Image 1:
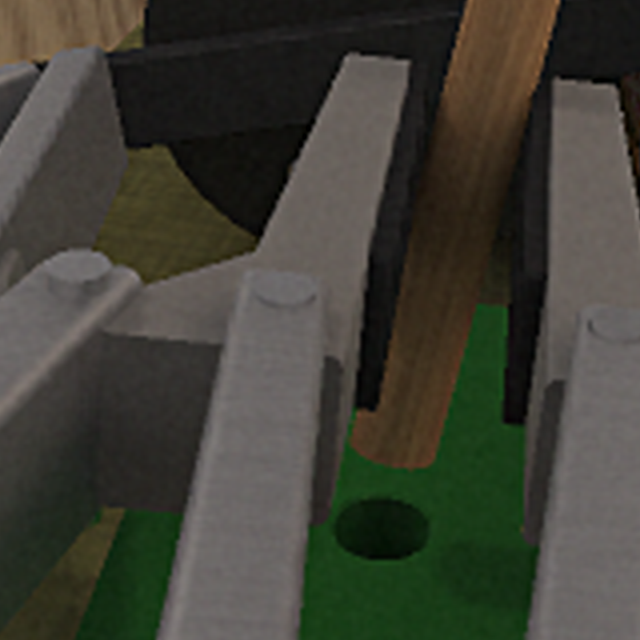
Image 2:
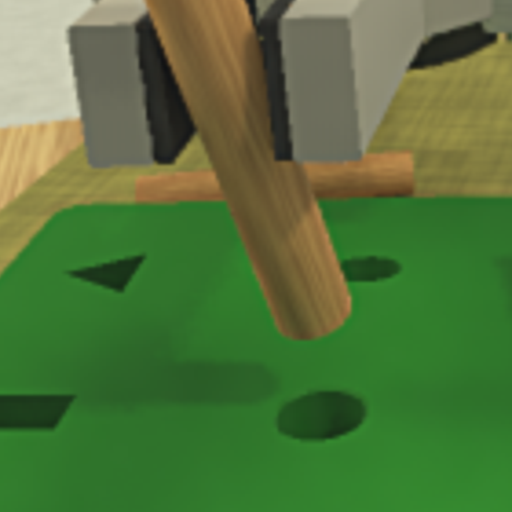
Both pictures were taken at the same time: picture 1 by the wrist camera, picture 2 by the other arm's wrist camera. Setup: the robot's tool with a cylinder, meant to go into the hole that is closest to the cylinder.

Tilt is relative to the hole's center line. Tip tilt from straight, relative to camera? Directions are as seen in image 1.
15° toward the camera.

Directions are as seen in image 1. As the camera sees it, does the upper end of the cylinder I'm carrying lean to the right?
Yes

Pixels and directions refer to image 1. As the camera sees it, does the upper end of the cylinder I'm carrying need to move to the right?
No

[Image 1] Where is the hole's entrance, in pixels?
(382, 525)

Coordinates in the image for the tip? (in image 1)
(392, 449)

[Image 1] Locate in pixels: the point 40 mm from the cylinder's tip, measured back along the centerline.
(488, 93)

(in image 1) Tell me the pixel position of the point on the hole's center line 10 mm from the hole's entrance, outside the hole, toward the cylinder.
(390, 451)

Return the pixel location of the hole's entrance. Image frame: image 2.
(320, 412)

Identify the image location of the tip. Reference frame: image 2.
(313, 311)

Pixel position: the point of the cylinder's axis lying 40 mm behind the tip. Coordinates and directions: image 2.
(205, 27)

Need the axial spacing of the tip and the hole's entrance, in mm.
12.0 mm

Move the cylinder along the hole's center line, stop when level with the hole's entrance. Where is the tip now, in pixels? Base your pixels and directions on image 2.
(323, 400)

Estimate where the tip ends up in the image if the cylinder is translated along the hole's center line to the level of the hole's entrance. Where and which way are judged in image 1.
(382, 540)

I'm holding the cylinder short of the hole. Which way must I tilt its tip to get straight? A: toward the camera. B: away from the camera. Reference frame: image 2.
A
